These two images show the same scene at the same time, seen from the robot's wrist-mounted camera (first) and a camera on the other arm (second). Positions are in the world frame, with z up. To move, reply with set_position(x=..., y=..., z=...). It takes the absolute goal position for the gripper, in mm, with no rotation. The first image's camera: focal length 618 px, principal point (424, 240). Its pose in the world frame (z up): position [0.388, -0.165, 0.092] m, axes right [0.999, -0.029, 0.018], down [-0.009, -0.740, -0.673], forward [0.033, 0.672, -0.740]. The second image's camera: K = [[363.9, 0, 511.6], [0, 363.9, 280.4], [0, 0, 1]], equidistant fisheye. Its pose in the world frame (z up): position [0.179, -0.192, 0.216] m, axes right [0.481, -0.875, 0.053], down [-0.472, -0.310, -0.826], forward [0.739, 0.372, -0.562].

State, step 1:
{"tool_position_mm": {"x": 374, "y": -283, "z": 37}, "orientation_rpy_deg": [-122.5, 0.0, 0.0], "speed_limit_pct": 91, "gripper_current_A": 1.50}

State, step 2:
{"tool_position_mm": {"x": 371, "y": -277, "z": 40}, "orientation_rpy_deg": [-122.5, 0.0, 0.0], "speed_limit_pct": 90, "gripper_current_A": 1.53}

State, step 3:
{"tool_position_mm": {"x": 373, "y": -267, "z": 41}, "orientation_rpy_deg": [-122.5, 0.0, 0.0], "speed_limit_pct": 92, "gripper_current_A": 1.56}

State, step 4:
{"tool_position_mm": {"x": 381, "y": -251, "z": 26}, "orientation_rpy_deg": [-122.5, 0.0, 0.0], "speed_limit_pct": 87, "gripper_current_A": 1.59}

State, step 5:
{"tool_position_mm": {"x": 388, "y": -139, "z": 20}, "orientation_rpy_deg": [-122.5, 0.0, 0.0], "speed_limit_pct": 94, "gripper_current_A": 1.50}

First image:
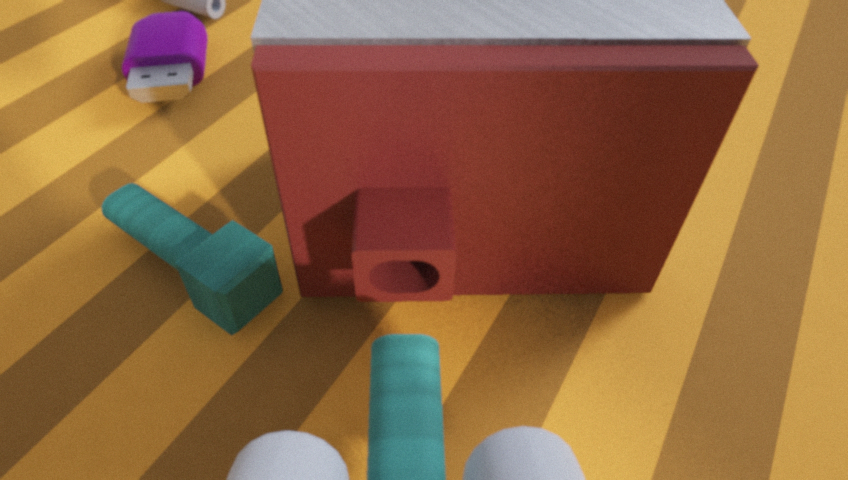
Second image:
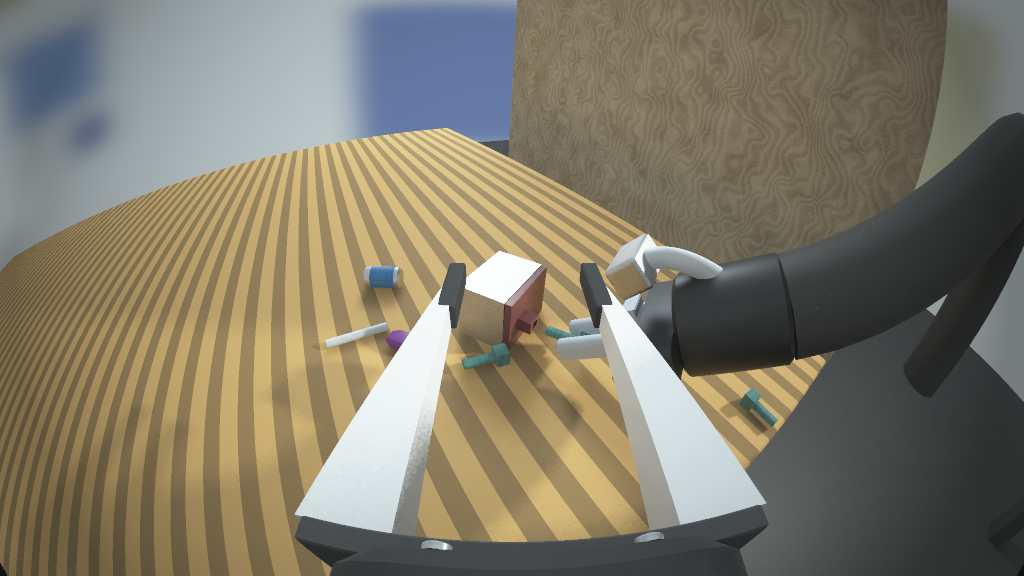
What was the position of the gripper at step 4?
{"x": 381, "y": -251, "z": 26}
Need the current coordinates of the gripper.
{"x": 388, "y": -139, "z": 20}
